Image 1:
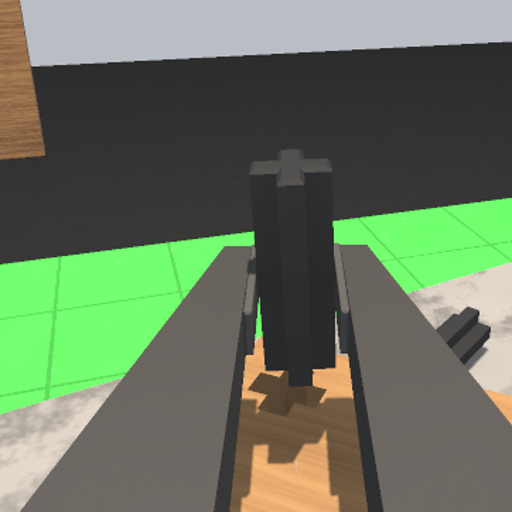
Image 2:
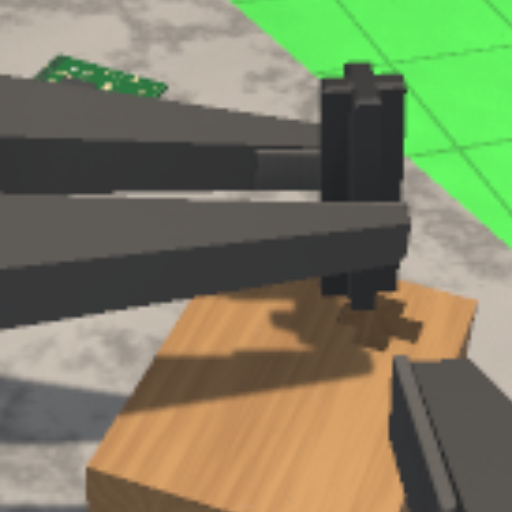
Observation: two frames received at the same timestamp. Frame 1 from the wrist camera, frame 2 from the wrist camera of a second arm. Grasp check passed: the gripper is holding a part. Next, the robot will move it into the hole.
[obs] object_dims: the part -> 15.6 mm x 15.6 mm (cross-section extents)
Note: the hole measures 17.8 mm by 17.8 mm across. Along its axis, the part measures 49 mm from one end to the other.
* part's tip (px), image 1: x=300, y=364
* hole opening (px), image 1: x=287, y=389
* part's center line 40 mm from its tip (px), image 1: x=292, y=207
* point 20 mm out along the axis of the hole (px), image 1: x=285, y=318
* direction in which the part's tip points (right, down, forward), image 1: [0.03, 0.88, 0.46]
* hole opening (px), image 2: x=380, y=322
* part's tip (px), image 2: x=358, y=289
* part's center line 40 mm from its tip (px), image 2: x=361, y=122
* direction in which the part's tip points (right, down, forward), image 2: [0.04, 0.79, 0.61]
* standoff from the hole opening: 11.9 mm
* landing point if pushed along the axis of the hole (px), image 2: x=352, y=332
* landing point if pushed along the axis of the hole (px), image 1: x=301, y=407
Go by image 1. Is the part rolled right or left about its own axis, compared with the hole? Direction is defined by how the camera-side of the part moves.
right
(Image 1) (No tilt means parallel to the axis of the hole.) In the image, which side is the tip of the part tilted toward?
Right
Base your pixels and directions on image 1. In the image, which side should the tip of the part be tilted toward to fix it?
Left
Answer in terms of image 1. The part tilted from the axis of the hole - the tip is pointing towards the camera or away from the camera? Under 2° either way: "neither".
away
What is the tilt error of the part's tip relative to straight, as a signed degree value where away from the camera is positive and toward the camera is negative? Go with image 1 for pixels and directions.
+5°
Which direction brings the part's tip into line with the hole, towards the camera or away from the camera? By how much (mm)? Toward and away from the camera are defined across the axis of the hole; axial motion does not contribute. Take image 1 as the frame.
away, 6.4 mm
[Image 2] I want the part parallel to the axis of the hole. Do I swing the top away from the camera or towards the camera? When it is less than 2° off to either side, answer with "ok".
ok
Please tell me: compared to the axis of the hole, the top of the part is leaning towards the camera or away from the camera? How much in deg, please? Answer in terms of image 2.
away, 1°
